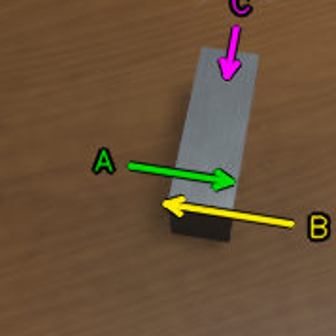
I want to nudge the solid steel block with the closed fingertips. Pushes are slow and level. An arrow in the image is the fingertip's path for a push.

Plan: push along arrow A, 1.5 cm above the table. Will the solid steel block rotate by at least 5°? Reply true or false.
true
